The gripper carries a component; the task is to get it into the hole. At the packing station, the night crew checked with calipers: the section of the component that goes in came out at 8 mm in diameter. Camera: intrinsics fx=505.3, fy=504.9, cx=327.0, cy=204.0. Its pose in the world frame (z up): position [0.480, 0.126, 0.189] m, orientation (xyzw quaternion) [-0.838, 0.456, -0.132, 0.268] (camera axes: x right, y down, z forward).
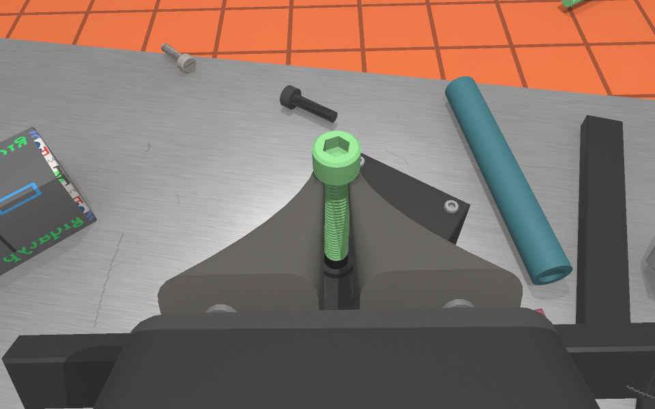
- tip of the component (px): (336, 251)
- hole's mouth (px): (336, 258)
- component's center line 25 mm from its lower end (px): (336, 207)
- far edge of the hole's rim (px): (335, 247)
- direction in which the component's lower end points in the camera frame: [0.01, 0.58, 0.81]

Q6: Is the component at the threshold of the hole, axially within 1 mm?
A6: no
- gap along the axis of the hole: 7 mm
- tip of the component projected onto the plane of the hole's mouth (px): (336, 260)
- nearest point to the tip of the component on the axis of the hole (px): (335, 248)

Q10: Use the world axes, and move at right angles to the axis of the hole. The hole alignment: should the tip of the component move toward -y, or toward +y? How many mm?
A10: 1 mm +y

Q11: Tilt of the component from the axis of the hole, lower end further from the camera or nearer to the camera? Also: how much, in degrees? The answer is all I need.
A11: 1° nearer

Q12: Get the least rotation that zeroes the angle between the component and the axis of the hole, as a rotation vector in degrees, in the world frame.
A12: [0, -1, 0]

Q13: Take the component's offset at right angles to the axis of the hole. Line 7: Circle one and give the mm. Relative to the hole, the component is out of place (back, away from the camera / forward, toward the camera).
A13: Forward, toward the camera, 1 mm

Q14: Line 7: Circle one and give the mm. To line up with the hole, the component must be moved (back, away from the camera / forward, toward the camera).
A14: Back, away from the camera, 1 mm

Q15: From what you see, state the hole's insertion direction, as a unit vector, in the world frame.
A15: [0.00, 0.00, -1.00]
